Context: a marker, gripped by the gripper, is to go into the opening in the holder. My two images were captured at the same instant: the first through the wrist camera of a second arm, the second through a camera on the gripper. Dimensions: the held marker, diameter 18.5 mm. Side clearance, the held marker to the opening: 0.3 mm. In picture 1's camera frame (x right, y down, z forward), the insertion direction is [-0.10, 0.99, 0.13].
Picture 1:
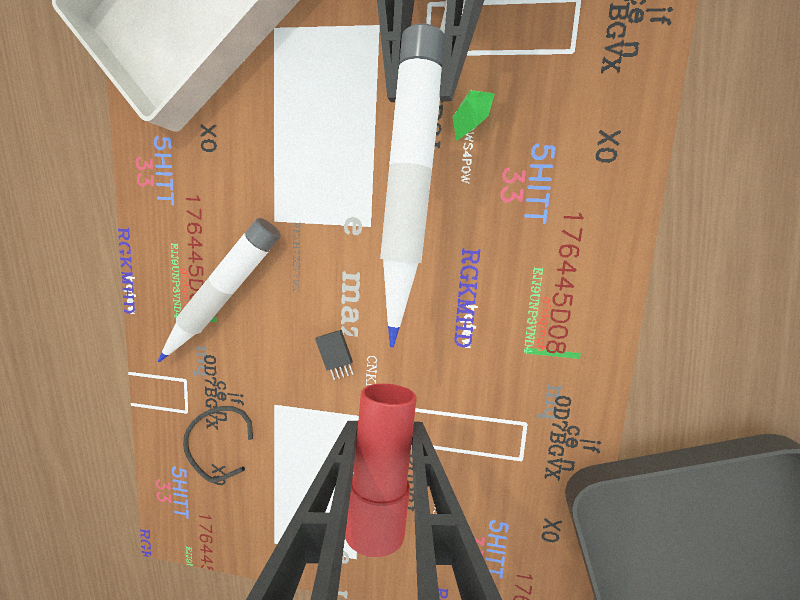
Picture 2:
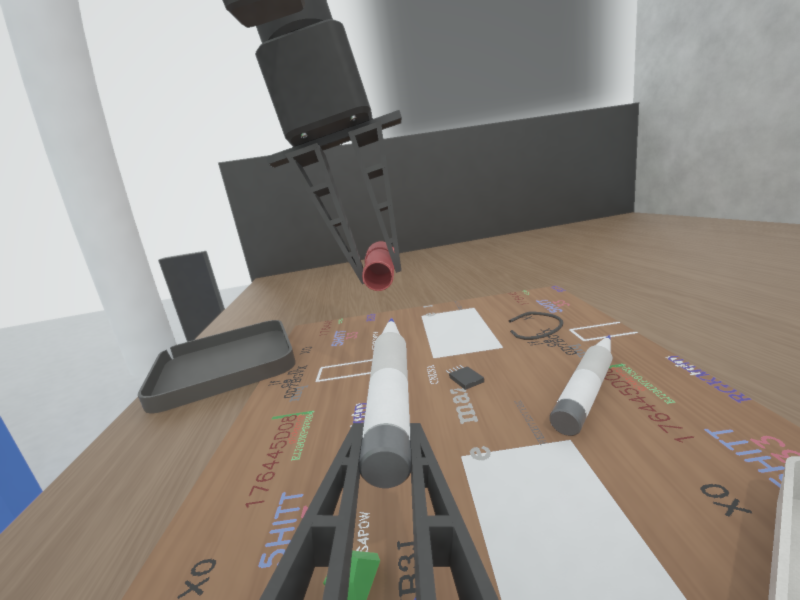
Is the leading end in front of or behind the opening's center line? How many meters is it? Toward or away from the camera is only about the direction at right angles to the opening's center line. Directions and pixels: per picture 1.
0.029 m behind
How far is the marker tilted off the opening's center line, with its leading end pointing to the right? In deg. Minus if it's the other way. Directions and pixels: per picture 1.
0
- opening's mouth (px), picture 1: (388, 393)
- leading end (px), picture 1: (391, 346)
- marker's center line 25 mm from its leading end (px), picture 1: (397, 293)
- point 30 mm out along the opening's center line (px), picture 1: (396, 317)
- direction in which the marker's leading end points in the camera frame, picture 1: [-0.11, 0.99, 0.14]
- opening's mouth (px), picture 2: (377, 276)
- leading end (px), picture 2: (391, 319)
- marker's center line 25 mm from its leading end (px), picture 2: (390, 335)
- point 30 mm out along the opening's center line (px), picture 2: (375, 290)
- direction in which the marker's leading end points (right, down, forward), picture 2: [0.00, -0.34, 0.94]
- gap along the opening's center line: 0.011 m
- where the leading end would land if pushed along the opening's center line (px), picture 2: (391, 313)
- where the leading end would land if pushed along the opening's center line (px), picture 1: (389, 369)
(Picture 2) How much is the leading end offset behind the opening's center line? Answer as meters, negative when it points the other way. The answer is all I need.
+0.026
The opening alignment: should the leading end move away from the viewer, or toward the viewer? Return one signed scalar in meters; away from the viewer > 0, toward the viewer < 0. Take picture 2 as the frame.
-0.026
